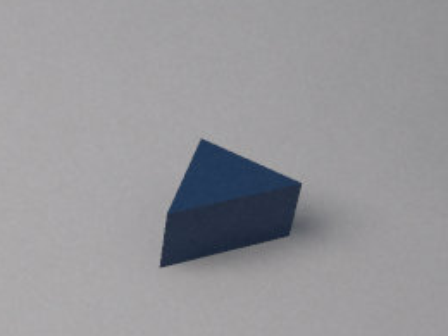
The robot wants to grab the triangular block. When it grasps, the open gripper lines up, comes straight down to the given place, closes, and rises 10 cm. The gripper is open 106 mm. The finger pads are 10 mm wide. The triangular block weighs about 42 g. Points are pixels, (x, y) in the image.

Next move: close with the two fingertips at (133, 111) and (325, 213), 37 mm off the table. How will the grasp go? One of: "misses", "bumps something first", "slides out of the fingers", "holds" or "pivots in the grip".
misses
